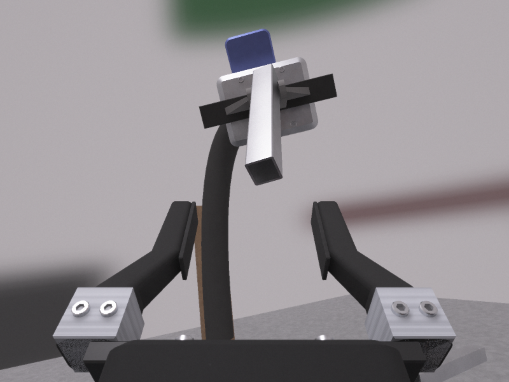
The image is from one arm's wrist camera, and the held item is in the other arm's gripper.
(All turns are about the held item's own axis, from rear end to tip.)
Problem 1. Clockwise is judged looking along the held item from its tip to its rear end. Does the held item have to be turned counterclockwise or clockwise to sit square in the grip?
Clockwise

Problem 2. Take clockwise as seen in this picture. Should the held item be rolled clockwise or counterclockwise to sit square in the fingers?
Clockwise

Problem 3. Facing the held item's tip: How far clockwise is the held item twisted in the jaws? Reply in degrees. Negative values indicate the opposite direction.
-10

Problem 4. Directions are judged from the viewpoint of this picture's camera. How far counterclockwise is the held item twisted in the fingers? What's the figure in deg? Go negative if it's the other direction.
10
